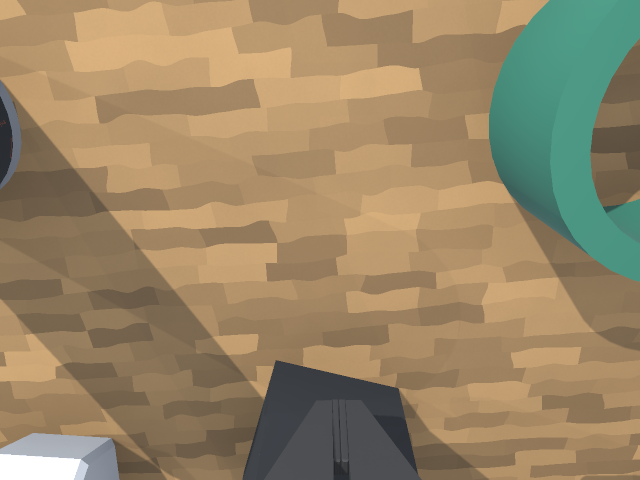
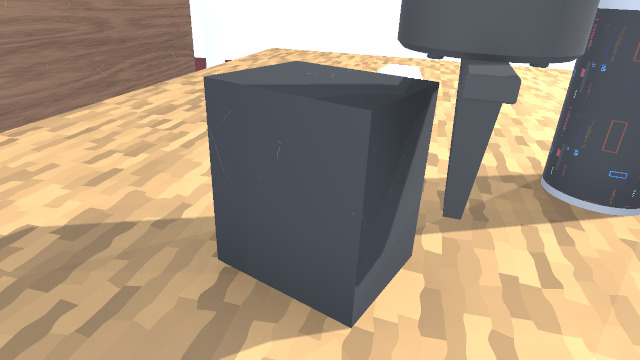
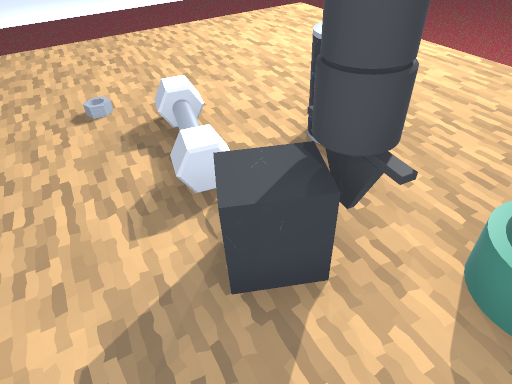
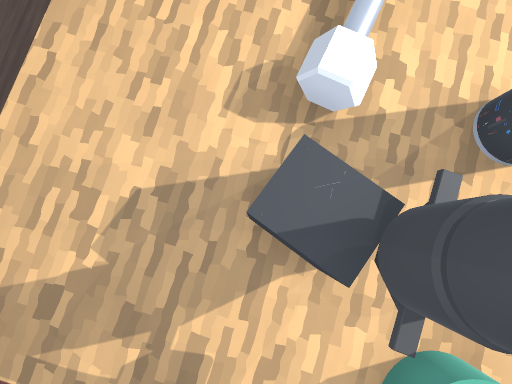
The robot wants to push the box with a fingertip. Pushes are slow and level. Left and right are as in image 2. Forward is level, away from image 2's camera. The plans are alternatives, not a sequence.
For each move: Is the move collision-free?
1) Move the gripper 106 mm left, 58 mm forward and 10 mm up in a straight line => No
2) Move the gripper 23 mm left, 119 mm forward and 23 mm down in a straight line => No
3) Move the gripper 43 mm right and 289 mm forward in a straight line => No
